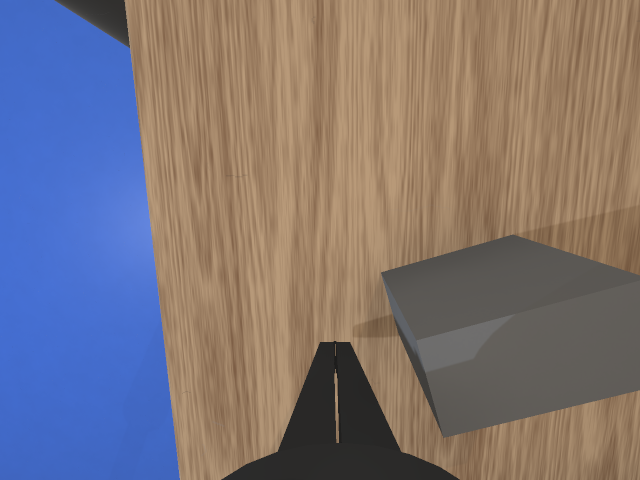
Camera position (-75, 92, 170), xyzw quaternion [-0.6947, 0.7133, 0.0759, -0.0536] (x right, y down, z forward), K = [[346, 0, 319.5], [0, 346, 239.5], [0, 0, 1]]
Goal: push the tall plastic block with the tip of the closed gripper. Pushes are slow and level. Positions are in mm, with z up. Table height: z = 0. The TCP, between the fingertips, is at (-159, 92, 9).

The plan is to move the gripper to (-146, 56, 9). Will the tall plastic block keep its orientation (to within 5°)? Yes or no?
Yes

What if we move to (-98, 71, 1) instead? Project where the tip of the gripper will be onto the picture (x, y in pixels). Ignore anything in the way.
(374, 223)

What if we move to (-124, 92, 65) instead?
(335, 331)

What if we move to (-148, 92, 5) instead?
(334, 322)

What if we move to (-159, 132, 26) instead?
(247, 365)

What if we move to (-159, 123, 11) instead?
(271, 348)

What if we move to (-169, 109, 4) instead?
(303, 360)
